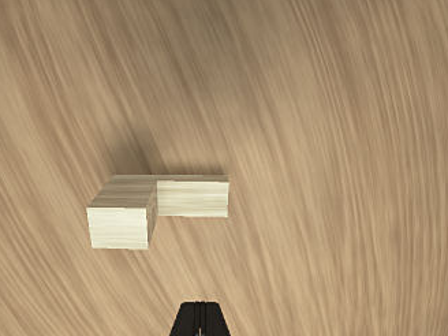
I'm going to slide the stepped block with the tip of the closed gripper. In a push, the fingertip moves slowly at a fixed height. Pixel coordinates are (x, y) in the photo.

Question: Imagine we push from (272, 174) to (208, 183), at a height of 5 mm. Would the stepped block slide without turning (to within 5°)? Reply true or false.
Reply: true
